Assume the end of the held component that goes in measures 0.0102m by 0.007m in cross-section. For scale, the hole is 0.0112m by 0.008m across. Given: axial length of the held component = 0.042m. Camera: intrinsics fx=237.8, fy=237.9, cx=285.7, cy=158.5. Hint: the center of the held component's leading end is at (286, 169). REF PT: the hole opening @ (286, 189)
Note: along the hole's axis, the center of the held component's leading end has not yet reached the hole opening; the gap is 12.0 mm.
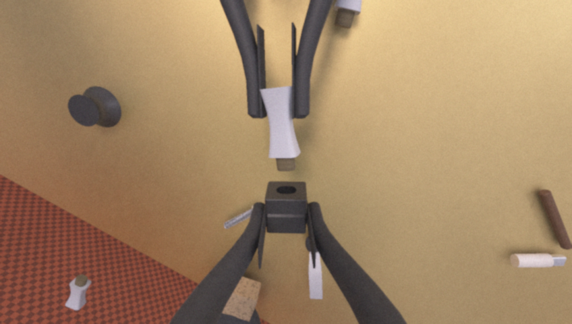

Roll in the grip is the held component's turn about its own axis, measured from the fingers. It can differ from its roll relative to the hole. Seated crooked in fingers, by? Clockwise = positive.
+10°
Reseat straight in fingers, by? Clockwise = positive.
-10°
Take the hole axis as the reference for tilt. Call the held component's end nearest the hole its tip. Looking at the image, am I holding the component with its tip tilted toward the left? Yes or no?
No
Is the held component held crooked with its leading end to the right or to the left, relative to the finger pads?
Right
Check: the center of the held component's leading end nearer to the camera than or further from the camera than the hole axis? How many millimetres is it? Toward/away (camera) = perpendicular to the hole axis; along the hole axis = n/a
Further, 1.5 mm
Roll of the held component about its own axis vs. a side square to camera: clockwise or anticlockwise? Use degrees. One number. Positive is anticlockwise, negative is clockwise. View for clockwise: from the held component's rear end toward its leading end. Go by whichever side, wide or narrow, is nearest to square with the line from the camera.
-21
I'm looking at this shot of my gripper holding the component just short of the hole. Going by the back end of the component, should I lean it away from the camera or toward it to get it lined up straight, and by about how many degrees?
Toward the camera, 9°
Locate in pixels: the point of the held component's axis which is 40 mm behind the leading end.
(277, 91)
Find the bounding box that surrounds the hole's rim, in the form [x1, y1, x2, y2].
[276, 186, 296, 194]
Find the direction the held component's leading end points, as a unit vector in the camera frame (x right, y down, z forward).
[0.11, 0.95, 0.29]
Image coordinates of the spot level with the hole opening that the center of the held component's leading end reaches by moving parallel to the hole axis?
(286, 188)
